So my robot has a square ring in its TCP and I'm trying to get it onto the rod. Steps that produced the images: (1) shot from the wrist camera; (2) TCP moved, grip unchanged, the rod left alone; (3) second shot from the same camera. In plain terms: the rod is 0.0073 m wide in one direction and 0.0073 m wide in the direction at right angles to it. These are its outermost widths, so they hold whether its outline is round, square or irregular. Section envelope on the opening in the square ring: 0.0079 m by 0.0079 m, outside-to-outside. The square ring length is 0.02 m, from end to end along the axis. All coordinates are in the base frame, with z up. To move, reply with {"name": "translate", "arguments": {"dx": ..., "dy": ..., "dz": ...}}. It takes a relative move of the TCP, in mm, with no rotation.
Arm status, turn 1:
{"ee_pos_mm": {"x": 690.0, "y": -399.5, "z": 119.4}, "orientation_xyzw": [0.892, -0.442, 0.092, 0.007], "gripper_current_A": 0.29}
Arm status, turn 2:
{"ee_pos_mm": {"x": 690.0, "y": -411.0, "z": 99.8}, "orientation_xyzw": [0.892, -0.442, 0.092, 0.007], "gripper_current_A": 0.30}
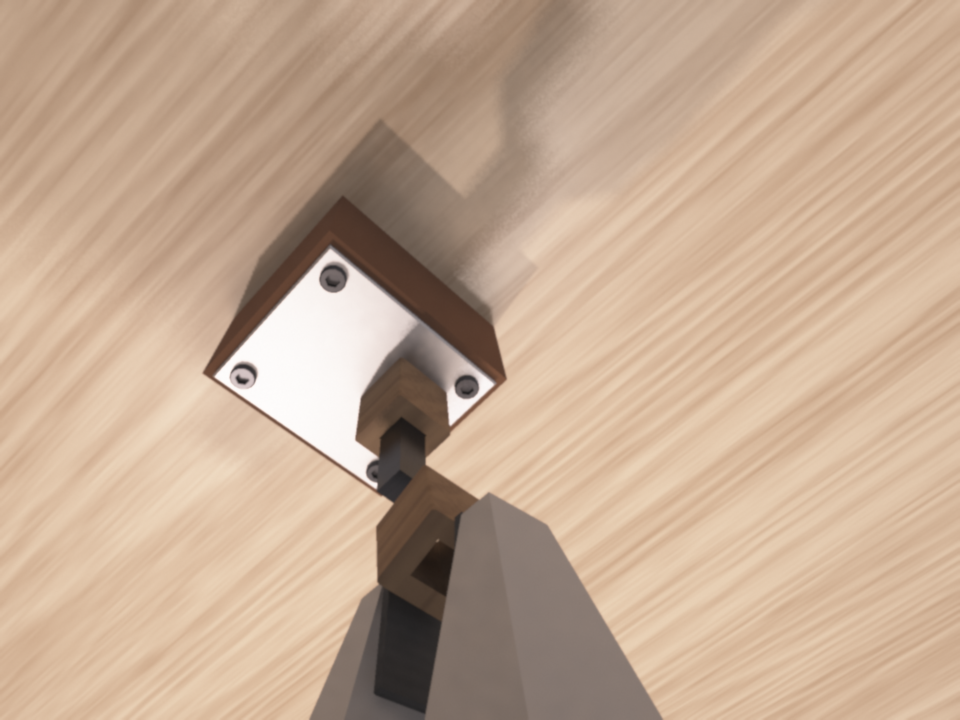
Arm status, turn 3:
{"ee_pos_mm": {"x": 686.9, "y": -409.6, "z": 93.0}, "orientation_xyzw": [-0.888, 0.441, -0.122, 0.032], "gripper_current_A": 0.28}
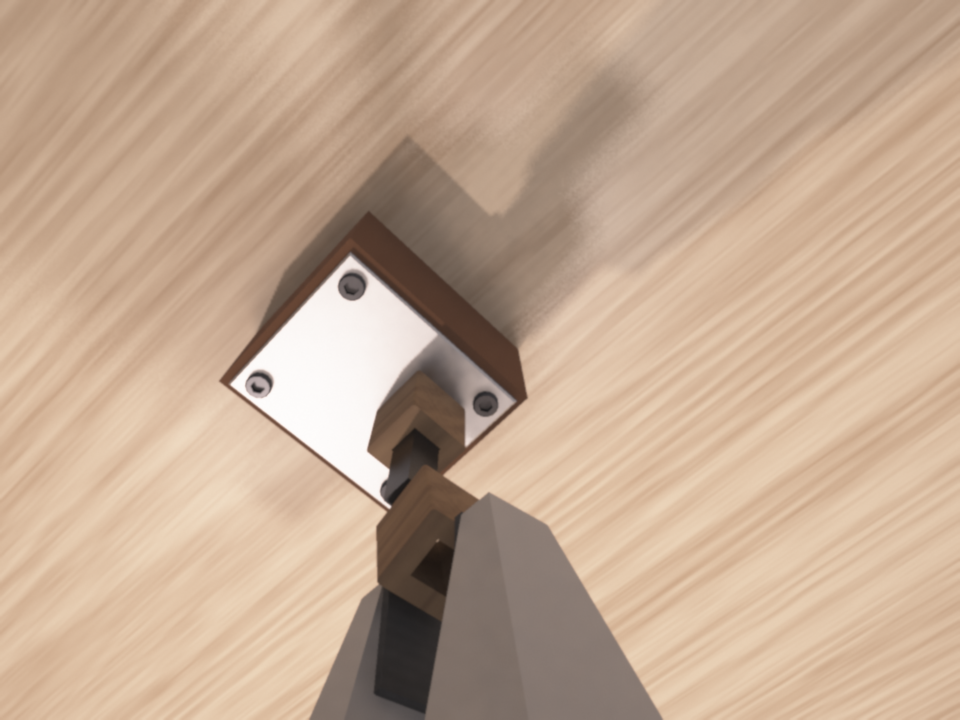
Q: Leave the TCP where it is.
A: {"name": "translate", "arguments": {"dx": 0.0, "dy": 0.0, "dz": 0.0}}
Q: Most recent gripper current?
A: 0.28 A
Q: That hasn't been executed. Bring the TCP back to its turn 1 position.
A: {"name": "translate", "arguments": {"dx": 3.1, "dy": 10.1, "dz": 26.4}}
